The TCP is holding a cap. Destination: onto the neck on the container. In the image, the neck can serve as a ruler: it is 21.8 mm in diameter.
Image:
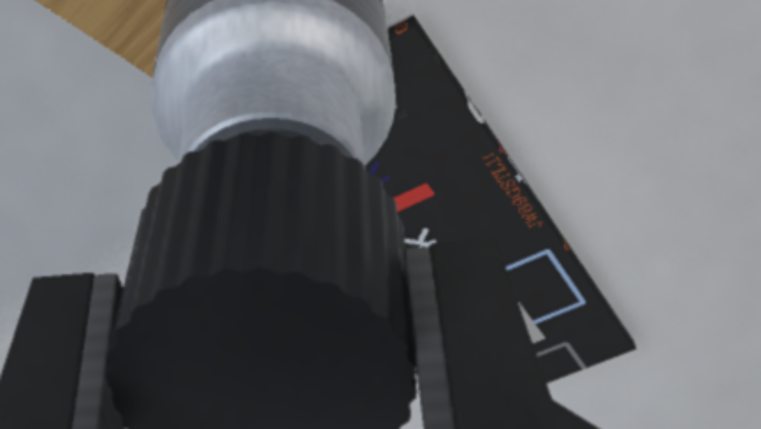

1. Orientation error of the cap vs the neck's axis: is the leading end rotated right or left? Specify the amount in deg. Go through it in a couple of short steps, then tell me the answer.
Leading end at (271, 241)
20 mm back along its center line: (260, 382)
If it were straight, that would be at (268, 392)
The difference has a component of 8.3 px left
At about 10.79 px/mm, that's 8.3 / 10.79 = 0.8 mm
Its tail end leans asin(0.8 / 20) = 2° that way, so its leading end points right
So: Right, 2 deg
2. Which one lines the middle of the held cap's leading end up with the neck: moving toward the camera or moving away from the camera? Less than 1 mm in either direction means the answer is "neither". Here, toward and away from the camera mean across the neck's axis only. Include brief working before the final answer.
Leading end at (271, 241), neck at (271, 190)
Gap along the axis ≈ 8.3 mm
Pushed straight on, it lands at (271, 191)
Its miss has a component of 0.4 px away from the camera
Scale that way ≈ 6.67 px/mm
Offset = 0.4 / 6.67 = 0.1 mm
So: neither
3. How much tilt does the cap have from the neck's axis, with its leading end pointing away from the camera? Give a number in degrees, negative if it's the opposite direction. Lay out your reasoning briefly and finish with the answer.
Leading end at (271, 241)
20 mm back along its center line: (260, 382)
If it were straight, that would be at (268, 392)
The difference has a component of 8.8 px toward the camera
At about 7.17 px/mm, that's 8.8 / 7.17 = 1.2 mm
Its tail end leans asin(1.2 / 20) = 3° that way, so its leading end points away from the camera
So: 3
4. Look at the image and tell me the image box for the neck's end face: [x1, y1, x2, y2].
[180, 118, 362, 256]
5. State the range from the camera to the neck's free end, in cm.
12.8 cm
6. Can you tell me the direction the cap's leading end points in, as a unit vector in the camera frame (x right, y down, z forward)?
[0.05, -0.50, 0.87]
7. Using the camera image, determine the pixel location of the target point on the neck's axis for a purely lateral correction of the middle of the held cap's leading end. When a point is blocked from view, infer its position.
(270, 241)
